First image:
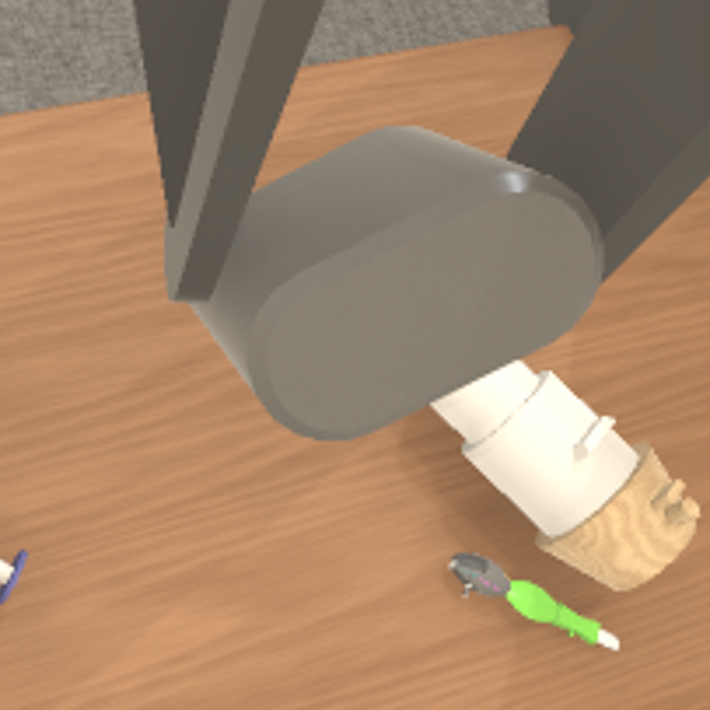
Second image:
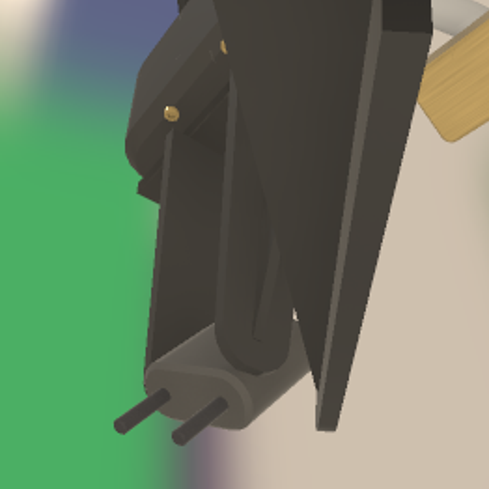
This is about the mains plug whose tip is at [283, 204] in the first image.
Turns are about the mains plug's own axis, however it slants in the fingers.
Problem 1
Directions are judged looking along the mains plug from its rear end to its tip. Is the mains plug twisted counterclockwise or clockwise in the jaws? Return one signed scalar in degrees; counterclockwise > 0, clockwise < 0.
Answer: 30.8

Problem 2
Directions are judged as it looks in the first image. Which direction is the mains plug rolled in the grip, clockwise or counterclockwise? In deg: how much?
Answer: counterclockwise, 30.8 deg
